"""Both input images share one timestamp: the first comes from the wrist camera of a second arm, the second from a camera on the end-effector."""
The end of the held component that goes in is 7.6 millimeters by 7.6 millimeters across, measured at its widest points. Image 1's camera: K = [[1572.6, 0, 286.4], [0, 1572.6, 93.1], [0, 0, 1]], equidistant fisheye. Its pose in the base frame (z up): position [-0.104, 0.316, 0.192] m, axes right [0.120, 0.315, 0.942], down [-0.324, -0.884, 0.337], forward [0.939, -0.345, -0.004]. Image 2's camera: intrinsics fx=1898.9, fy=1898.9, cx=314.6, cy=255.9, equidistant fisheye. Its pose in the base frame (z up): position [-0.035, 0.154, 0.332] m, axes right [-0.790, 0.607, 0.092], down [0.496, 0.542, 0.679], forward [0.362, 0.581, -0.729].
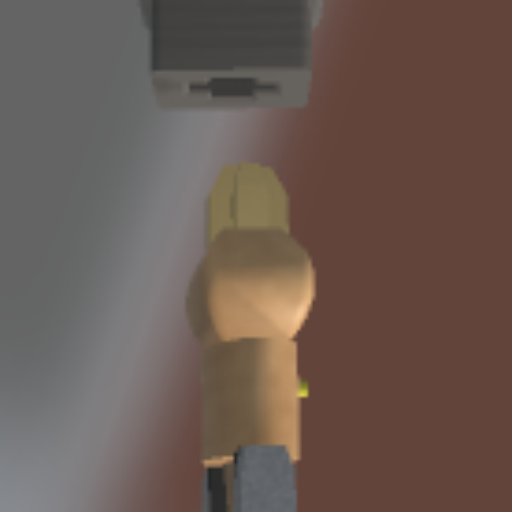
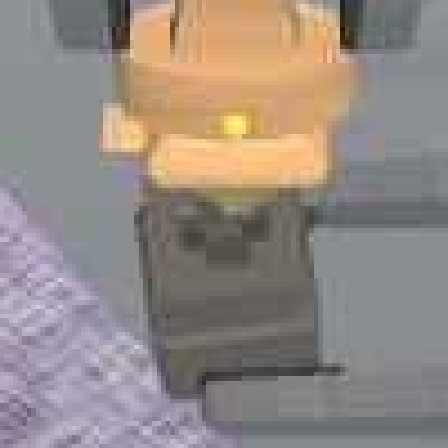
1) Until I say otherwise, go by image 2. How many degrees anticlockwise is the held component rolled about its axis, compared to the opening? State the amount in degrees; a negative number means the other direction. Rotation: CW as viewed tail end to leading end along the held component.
-8

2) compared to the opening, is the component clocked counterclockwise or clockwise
clockwise
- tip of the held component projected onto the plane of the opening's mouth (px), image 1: (244, 85)
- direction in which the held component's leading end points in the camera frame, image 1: [-0.02, -0.96, 0.28]
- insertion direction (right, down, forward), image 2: [0.00, 0.45, 0.89]
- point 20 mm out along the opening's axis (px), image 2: (213, 126)
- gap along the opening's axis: 8 mm

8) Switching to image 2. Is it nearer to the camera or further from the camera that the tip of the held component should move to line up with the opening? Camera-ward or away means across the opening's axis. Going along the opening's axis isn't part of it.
further

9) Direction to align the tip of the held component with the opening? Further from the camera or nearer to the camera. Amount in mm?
further, 1 mm
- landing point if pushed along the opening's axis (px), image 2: (239, 233)
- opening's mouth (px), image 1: (231, 90)
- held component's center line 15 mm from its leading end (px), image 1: (247, 321)
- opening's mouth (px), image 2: (222, 224)
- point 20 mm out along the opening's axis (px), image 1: (234, 290)
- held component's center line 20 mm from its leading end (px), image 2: (235, 88)
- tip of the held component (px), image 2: (236, 195)
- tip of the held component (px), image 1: (245, 167)

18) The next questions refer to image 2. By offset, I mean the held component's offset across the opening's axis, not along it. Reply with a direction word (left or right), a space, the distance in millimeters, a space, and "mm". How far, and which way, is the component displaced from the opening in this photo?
right 2 mm

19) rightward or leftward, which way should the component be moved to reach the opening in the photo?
leftward

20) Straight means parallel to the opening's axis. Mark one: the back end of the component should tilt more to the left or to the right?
left

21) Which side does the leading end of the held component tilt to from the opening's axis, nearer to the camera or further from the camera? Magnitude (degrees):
0°
